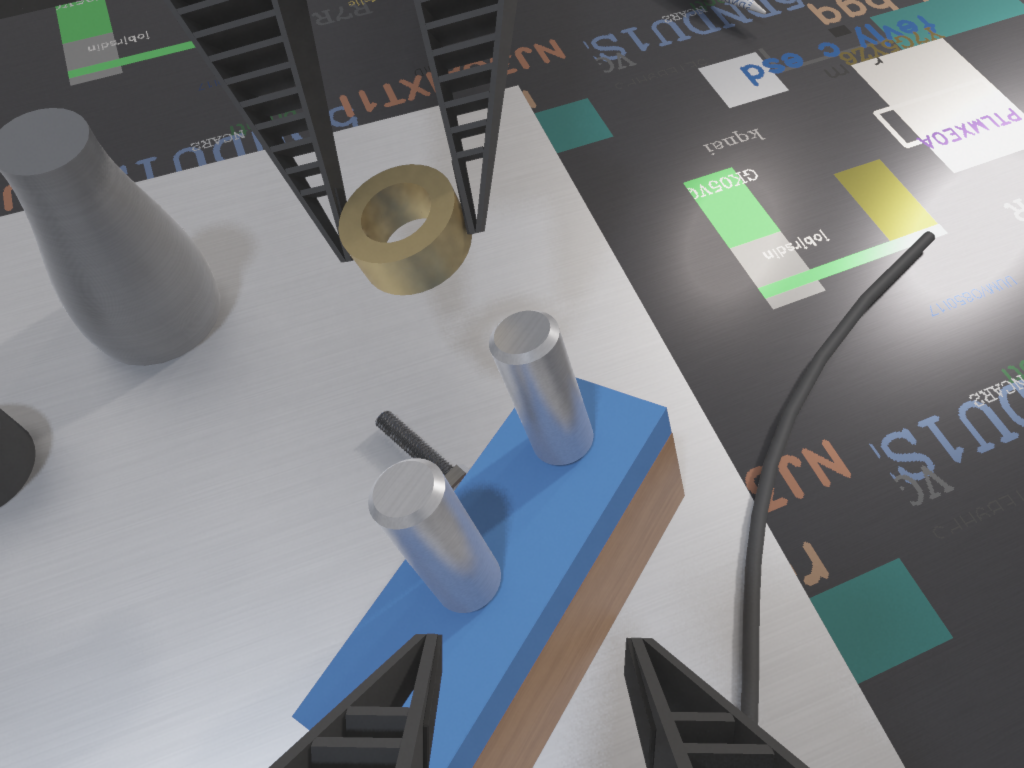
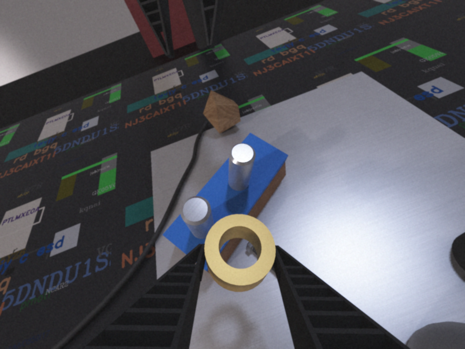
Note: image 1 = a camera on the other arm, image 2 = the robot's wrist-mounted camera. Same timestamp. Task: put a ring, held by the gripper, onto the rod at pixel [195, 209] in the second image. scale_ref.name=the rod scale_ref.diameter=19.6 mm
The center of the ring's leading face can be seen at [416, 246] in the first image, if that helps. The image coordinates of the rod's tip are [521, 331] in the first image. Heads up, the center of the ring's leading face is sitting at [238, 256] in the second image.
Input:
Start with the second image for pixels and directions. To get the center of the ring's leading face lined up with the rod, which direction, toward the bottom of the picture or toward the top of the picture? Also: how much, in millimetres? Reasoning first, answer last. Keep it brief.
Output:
Leading end at [238, 256], rod at [195, 209]
Gap along the axis ≈ 13.1 mm
Pushed straight on, it lands at [236, 258]
Its miss has a component of 49.1 px toward the bottom of the picture
Scale that way ≈ 1.67 px/mm
Offset = 49.1 / 1.67 = 29.4 mm
Answer: Up, 29.4 mm
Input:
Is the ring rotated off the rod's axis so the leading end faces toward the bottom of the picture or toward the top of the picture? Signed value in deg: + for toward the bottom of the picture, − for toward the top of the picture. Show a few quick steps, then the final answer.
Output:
Leading end at [238, 256]
10 mm back along its center line: [239, 250]
If it were straight, that would be at [239, 254]
The difference has a component of 4.4 px toward the top of the picture
At about 2.17 px/mm, that's 4.4 / 2.17 = 2.0 mm
Its tail end leans asin(2.0 / 10) = 12° that way, so its leading end points toward the bottom of the picture
Answer: 12
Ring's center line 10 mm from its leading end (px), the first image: [403, 224]
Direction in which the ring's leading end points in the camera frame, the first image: [0.26, 0.45, 0.85]
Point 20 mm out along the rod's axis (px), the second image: [190, 198]
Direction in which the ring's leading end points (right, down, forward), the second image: [-0.04, 0.61, 0.79]
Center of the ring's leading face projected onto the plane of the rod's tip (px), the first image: [432, 279]
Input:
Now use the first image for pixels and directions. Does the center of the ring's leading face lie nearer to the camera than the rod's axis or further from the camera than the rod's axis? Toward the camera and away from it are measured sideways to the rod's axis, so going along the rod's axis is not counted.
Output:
Further
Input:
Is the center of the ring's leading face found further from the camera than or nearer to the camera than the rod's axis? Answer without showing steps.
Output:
Further
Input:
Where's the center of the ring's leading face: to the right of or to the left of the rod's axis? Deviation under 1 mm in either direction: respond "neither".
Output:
Left
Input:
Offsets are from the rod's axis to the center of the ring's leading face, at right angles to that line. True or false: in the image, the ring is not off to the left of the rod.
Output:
False
